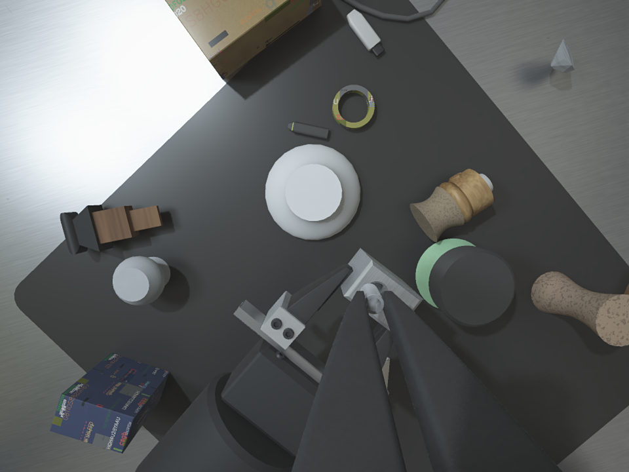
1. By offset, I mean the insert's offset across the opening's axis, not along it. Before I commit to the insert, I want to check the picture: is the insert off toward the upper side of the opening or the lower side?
It's off toward the upper side in the picture.

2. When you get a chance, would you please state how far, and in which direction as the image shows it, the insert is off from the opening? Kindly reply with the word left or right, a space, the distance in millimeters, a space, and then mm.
left 5.0 mm

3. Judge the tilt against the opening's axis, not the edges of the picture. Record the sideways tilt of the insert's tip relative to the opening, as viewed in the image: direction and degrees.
Right, 3°
